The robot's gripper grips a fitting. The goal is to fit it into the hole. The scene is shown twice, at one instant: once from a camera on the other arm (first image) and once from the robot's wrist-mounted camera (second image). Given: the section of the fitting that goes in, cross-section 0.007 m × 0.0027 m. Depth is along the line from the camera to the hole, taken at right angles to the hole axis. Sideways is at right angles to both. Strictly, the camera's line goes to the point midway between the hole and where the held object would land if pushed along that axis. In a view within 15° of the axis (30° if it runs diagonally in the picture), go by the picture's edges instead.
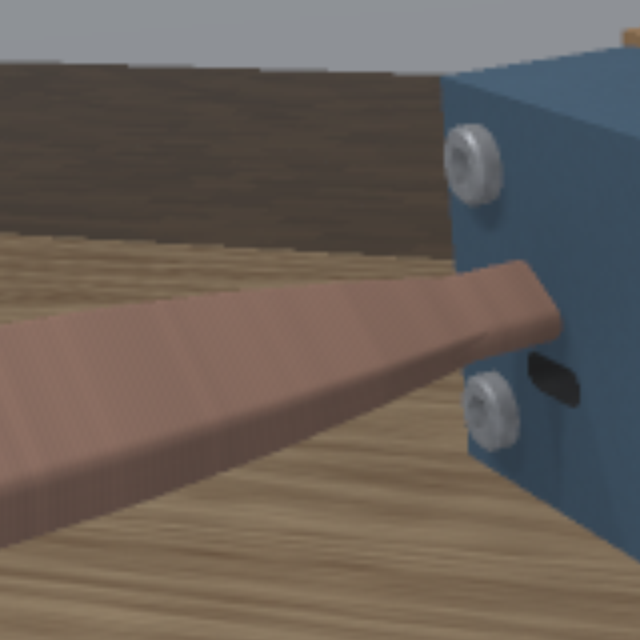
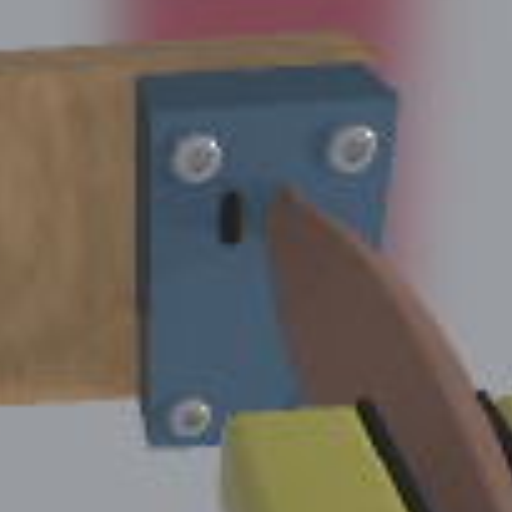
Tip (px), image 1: (539, 298)
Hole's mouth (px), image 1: (553, 379)
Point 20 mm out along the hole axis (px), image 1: (282, 455)
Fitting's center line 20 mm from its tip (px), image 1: (259, 368)
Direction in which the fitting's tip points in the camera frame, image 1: [0.82, -0.19, 0.54]
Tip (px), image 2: (277, 211)
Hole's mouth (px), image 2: (230, 219)
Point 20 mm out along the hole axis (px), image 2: (261, 286)
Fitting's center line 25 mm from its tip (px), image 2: (322, 287)
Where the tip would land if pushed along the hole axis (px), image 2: (277, 210)
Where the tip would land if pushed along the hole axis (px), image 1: (542, 298)

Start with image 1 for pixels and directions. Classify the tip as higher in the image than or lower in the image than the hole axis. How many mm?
5.6 mm higher

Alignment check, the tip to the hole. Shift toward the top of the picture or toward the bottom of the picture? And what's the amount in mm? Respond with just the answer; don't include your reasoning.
5.6 mm down

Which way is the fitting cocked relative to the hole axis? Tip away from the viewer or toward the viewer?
Toward

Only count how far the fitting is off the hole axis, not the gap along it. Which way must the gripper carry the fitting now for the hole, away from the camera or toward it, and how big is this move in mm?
Away from the camera, 1.5 mm.

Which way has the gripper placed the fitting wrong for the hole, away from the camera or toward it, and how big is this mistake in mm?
Toward the camera, 1.5 mm.

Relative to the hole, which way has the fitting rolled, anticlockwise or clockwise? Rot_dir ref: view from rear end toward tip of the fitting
Clockwise

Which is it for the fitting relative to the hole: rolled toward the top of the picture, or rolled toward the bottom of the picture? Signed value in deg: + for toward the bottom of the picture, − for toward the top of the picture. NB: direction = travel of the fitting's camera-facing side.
28.3

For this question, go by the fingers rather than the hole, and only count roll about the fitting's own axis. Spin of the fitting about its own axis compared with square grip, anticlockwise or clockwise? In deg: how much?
28.3° clockwise
